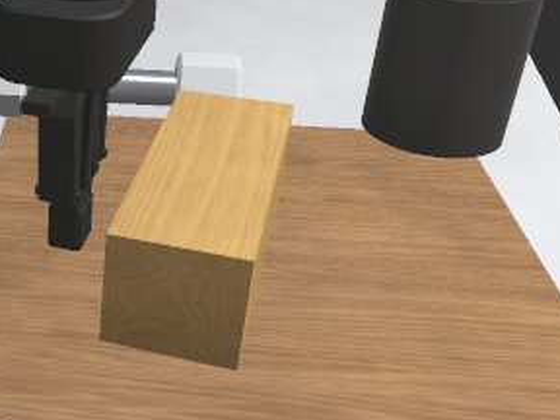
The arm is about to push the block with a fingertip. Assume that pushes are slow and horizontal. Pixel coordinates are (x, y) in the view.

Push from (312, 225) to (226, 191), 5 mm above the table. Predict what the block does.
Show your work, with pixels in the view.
In the view, it goes mostly left.
The center of mass is at (204, 212). Projected to the push's height, it's at (199, 252).
The push's line passes above the center of mass.
Pushing left, above the center of mass, turns it counterclockwise.
Answer: It slides, and turns counterclockwise by about 25° (seen from above).
